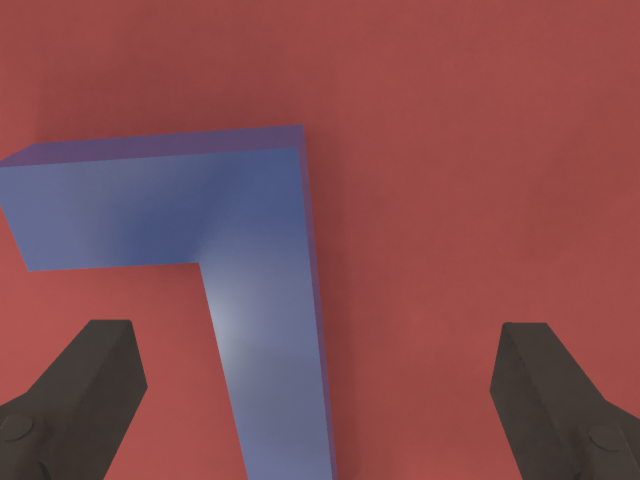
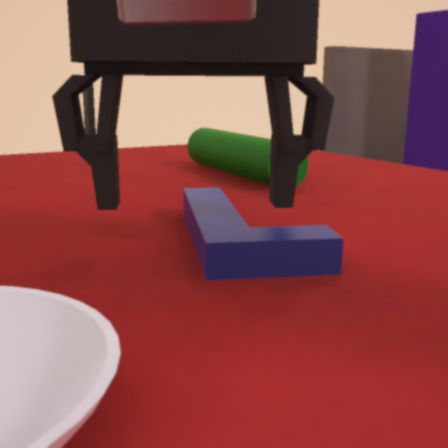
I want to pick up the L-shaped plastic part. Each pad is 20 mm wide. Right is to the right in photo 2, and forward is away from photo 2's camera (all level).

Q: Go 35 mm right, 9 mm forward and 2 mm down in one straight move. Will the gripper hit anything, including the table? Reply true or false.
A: false
